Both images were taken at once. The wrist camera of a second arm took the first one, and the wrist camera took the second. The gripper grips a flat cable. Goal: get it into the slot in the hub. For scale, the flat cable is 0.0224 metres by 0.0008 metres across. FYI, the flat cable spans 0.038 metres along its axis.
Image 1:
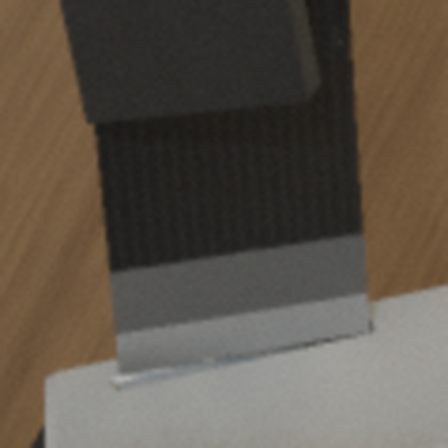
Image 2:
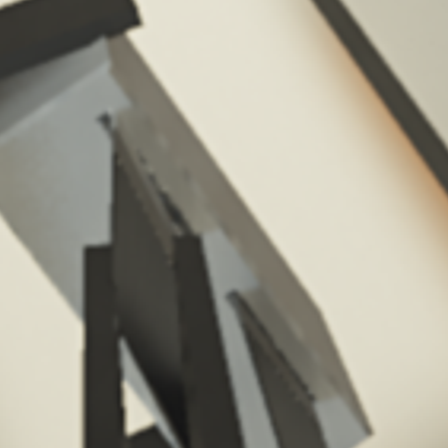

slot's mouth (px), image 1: (247,354)
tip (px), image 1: (247,349)
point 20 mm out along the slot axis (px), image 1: (236,141)
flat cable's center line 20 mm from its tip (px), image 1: (230,148)
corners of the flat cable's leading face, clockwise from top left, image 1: (122,368), (367,326), (368,332), (121,374)
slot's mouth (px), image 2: (147,176)
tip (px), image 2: (147,178)
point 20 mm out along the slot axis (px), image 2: (168,270)
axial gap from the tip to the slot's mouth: 0.5 mm
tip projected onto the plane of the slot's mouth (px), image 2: (146,177)
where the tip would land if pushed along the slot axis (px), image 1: (247,354)
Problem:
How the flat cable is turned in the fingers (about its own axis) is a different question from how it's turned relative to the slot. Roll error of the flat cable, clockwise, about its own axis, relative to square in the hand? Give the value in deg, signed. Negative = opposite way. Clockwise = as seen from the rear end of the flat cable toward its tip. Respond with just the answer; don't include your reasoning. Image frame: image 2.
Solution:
-20.6
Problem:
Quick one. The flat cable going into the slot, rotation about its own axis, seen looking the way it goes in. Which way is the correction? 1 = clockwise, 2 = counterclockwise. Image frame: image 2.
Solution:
2
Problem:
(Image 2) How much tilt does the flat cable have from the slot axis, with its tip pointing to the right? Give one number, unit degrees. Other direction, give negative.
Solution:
6.6
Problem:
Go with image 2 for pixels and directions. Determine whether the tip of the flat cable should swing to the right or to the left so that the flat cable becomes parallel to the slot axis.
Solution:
left
